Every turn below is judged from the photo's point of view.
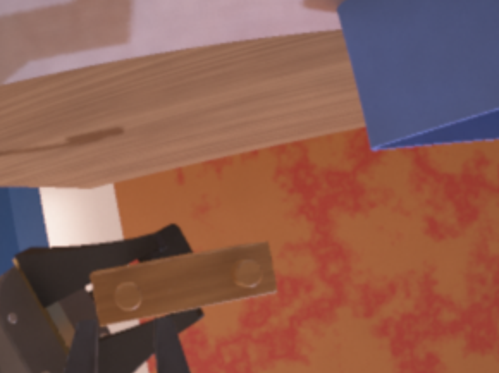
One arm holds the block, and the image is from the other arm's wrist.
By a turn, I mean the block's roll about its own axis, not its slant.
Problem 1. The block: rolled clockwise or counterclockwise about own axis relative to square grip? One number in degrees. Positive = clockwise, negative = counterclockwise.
+18.6
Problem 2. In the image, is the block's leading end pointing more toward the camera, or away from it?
toward
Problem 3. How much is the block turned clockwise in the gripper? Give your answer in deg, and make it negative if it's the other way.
+18.6
